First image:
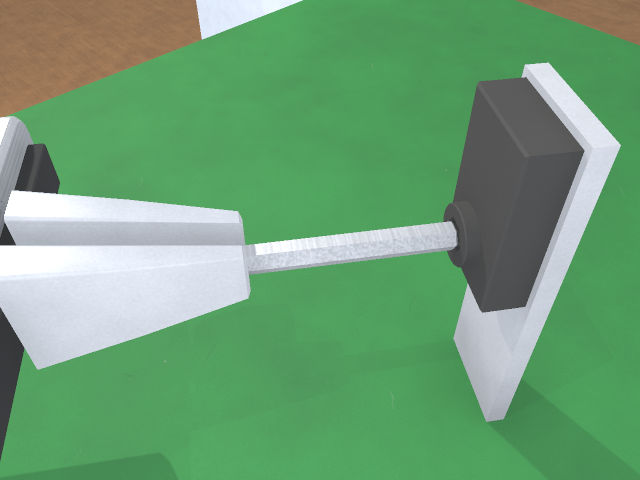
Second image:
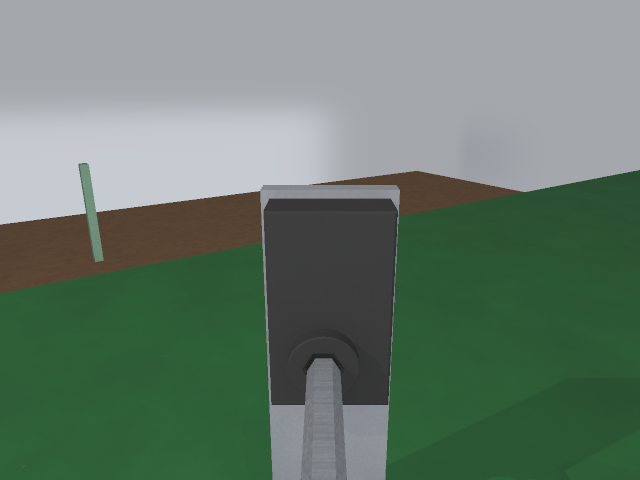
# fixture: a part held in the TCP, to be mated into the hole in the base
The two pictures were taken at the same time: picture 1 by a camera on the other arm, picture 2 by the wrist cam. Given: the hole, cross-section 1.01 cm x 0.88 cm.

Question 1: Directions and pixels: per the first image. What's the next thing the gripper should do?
It's lined up and straight, so guide it straight in.
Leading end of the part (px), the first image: (453, 235)
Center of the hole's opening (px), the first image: (453, 235)
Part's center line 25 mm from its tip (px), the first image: (374, 244)
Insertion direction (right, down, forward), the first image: [0.99, -0.12, 0.12]
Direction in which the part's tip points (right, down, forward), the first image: [0.99, -0.12, 0.12]
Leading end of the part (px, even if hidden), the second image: (323, 370)
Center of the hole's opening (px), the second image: (323, 369)
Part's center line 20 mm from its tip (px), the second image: (323, 417)
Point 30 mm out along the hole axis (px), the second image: (323, 447)
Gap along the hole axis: 0 mm
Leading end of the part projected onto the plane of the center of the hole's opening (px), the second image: (323, 369)
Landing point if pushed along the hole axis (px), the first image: (453, 235)
